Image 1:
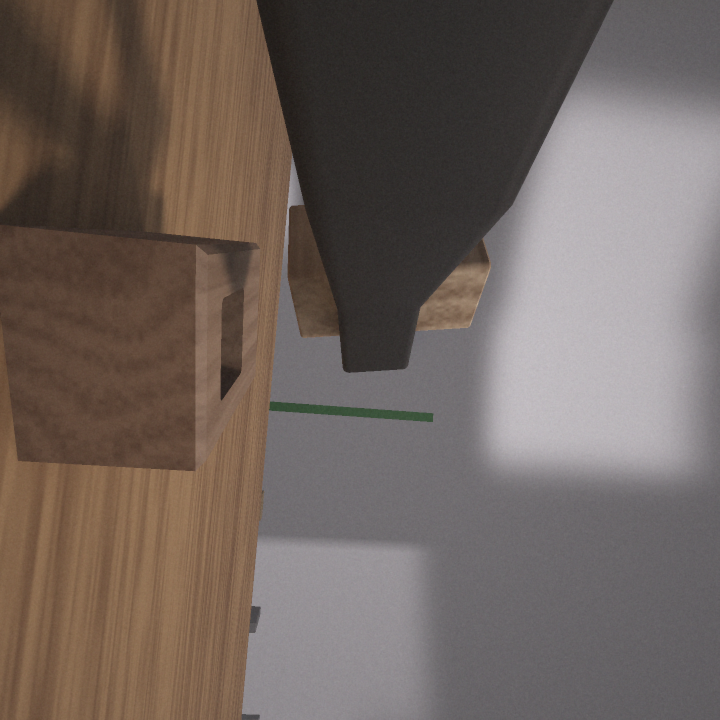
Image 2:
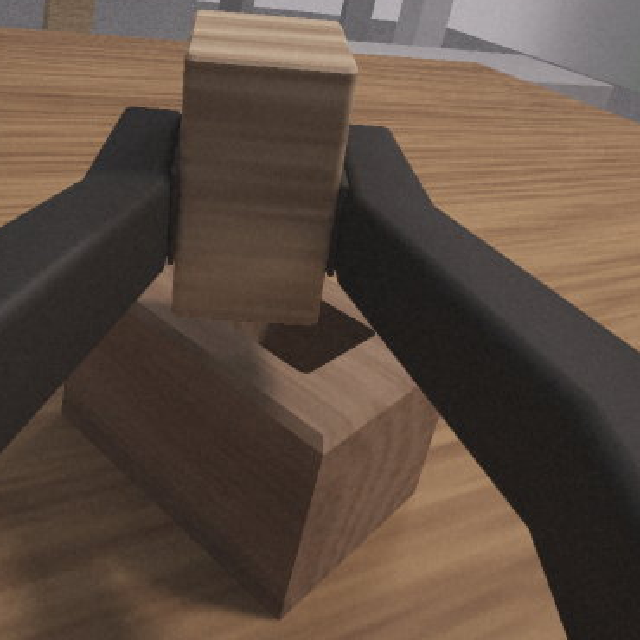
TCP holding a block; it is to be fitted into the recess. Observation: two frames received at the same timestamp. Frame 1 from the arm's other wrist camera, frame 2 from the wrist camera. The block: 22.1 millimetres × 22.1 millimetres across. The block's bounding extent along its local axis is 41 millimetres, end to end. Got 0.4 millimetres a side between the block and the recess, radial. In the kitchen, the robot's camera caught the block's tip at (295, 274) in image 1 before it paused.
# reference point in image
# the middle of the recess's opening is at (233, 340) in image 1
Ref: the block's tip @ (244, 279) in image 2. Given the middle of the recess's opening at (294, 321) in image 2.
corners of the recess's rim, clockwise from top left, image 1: (221, 298), (244, 287), (241, 372), (220, 402)
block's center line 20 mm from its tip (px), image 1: (381, 269)
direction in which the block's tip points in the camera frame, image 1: [-1.00, 0.06, -0.03]
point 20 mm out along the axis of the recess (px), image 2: (317, 224)
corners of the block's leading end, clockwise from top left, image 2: (185, 238), (304, 247), (314, 326), (174, 316)
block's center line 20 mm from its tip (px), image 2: (256, 170)
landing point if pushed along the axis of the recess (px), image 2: (230, 349)
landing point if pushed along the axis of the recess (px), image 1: (235, 268)

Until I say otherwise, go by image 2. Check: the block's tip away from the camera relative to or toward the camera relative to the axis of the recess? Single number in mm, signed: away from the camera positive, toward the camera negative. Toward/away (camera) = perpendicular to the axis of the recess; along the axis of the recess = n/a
-13.6

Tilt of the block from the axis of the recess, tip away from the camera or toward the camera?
away

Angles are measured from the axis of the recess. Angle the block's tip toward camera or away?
toward

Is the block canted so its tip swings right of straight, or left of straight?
Right

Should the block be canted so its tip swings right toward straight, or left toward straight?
Left

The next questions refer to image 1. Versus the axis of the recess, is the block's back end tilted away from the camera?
no

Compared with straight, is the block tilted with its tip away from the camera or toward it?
It's tilted with its tip away from the camera.
